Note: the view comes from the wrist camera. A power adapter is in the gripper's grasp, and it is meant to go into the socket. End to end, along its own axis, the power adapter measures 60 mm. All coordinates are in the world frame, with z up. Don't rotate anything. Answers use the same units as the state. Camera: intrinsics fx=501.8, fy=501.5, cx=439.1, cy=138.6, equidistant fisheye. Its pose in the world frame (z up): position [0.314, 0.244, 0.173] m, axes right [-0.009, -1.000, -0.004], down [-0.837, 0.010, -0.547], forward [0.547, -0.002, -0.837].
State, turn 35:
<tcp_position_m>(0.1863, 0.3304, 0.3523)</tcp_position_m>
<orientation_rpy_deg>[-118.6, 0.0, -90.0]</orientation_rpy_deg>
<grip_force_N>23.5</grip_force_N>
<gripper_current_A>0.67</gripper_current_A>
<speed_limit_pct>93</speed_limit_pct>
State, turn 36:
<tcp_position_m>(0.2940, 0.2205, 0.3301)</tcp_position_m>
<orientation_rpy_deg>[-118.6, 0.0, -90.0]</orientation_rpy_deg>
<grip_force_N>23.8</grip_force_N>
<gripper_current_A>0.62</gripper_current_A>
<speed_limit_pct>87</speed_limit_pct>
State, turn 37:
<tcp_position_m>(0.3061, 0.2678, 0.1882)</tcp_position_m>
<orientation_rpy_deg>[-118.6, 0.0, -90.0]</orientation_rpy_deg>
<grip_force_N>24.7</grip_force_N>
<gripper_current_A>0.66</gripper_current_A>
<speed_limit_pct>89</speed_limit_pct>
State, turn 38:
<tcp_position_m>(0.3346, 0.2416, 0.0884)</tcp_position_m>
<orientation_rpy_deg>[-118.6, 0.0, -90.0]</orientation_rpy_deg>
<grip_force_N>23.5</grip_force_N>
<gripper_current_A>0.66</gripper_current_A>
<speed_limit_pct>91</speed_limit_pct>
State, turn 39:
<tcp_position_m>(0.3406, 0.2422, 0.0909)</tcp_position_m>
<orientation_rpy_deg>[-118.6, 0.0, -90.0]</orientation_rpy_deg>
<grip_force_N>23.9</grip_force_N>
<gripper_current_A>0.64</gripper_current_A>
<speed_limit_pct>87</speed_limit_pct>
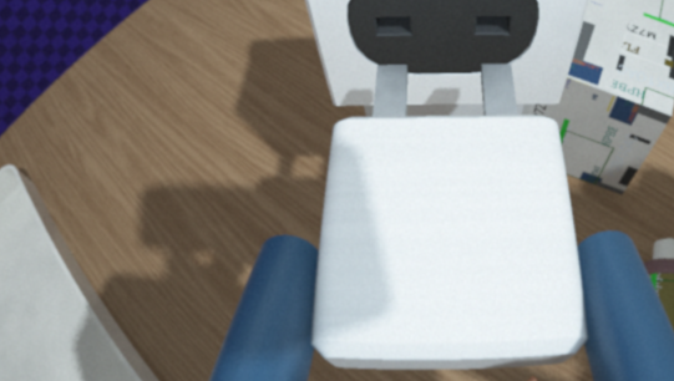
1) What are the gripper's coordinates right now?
(0.3406, 0.2422, 0.0909)
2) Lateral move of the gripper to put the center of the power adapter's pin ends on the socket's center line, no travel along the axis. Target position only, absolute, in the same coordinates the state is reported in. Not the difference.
(0.3406, 0.2423, 0.0948)
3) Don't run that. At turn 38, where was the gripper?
(0.3346, 0.2416, 0.0884)
